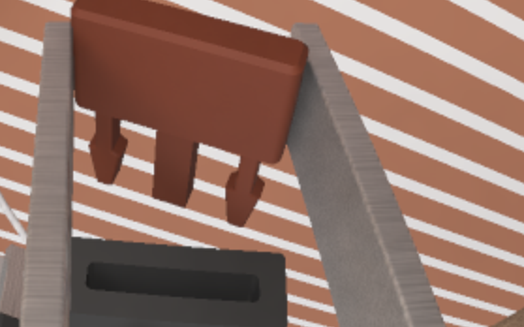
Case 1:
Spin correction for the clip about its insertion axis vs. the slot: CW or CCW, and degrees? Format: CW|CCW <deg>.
CCW 18

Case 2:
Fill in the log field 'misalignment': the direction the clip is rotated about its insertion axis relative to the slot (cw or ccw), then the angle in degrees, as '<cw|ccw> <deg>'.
cw 18

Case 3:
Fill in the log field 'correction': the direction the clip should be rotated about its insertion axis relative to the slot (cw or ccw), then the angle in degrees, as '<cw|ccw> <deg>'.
ccw 18

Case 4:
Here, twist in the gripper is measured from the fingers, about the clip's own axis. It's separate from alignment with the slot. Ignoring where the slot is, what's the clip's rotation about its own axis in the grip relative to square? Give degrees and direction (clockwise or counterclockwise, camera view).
24° clockwise

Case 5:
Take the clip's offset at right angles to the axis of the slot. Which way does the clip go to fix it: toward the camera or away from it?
Toward the camera, 11.2 mm.

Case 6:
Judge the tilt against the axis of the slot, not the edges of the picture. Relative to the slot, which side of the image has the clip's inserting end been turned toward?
Right

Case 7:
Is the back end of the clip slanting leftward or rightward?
It slants leftward.

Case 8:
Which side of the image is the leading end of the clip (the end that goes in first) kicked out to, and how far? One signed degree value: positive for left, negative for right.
-2°

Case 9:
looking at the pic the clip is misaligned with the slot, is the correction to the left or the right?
to the right

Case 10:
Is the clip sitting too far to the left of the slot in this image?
Yes
